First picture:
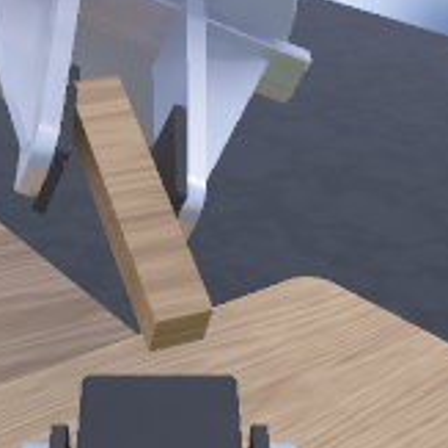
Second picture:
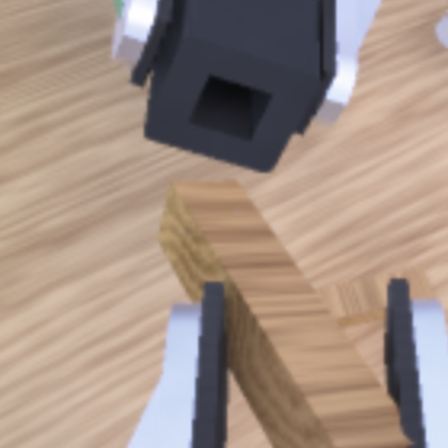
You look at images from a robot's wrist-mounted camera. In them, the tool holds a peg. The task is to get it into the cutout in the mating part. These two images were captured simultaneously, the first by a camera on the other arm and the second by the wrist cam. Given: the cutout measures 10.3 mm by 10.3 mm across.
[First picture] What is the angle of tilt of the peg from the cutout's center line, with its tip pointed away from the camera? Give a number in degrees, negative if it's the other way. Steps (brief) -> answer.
Tip at (180, 331)
50 mm back along its center line: (94, 106)
If it were straight, that would be at (176, 158)
The difference has a component of 67.0 px towards the camera
At about 4.46 px/mm, that's 67.0 / 4.46 = 15.0 mm
Its rear end leans asin(15.0 / 50) = 17° that way, so its tip points away from the camera
Final answer: +17
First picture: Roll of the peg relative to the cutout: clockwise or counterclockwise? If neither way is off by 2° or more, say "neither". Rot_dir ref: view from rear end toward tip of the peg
Counterclockwise
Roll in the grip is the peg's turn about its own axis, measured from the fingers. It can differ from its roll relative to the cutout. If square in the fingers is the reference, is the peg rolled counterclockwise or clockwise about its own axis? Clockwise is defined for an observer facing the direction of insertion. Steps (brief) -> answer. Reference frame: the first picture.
Across its tip, its midline runs from (152, 337) to (208, 324)
Square in the fingers, that would run from (154, 333) to (205, 329)
So it's rolled about 17° clockwise
Final answer: Clockwise
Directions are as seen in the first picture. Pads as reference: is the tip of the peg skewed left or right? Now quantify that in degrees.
24° right
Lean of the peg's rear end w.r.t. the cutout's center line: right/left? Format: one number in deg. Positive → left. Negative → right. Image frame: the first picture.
+18
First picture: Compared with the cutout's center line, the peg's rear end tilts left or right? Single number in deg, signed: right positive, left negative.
-18
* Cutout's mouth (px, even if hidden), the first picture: (159, 426)
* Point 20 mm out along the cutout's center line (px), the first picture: (159, 330)
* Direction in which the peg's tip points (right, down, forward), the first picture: [0.31, 0.84, -0.44]
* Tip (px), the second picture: (197, 210)
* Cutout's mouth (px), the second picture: (230, 108)
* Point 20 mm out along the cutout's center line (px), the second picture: (224, 202)
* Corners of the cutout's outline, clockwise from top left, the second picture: (209, 74), (273, 94), (249, 141), (187, 122)
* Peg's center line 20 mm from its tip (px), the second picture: (251, 296)
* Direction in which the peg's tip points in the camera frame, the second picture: [-0.40, -0.53, 0.75]
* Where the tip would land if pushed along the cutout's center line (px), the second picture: (205, 109)
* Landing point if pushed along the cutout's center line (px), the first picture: (183, 432)
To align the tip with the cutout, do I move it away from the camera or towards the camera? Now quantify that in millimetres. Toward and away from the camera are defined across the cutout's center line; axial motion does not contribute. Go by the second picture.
0.4 mm towards
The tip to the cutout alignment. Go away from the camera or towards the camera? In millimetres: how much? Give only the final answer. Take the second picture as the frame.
0.4 mm towards
